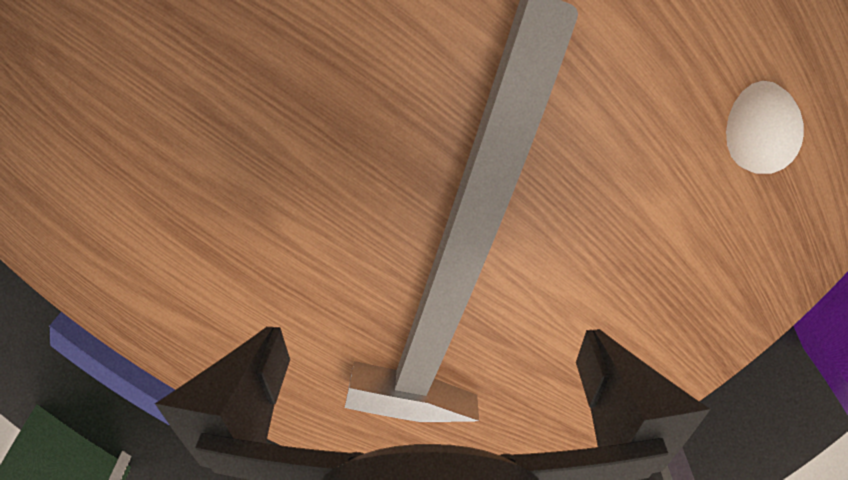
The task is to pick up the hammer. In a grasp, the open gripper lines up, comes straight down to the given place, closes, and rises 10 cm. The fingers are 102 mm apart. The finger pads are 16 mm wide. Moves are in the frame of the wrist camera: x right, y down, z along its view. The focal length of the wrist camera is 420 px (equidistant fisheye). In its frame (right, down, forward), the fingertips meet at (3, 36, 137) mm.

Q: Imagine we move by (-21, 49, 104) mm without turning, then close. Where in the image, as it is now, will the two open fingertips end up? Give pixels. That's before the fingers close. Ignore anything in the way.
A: (310, 378) and (478, 383)

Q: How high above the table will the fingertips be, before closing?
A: 8 mm

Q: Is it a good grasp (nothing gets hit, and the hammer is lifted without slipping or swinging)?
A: Yes

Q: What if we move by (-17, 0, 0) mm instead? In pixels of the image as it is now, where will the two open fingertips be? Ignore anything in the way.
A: (241, 340) and (532, 348)

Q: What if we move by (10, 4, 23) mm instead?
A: (327, 340) and (582, 340)
